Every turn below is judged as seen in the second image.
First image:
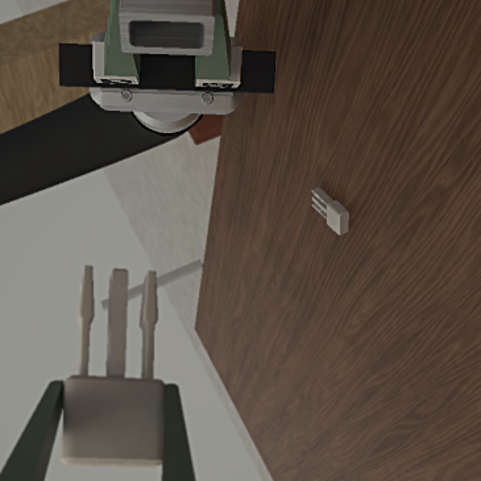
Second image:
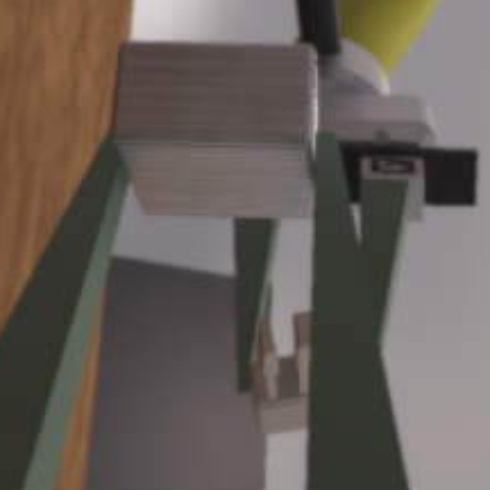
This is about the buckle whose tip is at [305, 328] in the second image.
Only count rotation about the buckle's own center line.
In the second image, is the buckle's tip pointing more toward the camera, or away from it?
toward
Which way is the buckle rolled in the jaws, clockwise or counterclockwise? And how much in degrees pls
counterclockwise, 10.6°
